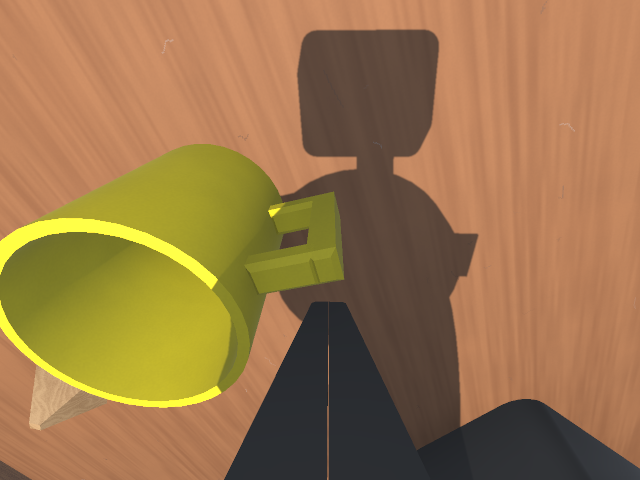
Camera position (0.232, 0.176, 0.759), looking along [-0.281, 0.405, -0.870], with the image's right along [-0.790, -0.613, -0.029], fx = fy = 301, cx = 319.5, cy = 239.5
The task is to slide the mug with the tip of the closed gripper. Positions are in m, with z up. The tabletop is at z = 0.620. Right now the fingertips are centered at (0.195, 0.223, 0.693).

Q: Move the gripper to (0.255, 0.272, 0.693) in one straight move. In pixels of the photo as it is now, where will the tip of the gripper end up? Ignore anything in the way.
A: (69, 305)

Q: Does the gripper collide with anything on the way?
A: Yes

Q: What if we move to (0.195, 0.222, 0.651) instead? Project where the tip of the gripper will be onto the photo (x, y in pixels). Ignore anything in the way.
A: (331, 233)

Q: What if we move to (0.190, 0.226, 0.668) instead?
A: (334, 270)

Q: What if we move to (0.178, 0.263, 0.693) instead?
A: (296, 394)

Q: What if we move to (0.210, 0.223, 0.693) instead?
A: (285, 279)

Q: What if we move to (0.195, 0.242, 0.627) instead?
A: (305, 239)

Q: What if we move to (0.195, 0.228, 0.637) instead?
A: (321, 229)

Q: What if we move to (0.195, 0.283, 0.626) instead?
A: (262, 287)

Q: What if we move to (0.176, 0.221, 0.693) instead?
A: (383, 333)
